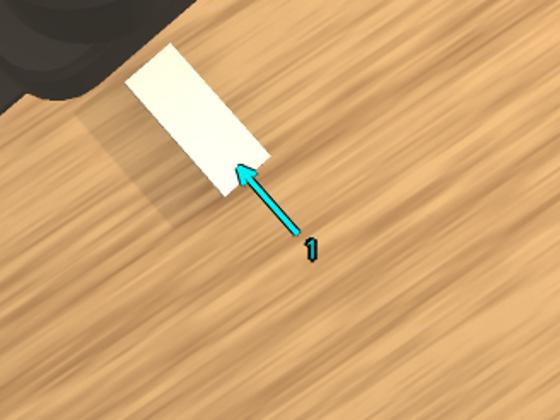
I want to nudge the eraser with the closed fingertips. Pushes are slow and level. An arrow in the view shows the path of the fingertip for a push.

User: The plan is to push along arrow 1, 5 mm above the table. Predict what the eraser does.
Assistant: It slides along with almost no turn.
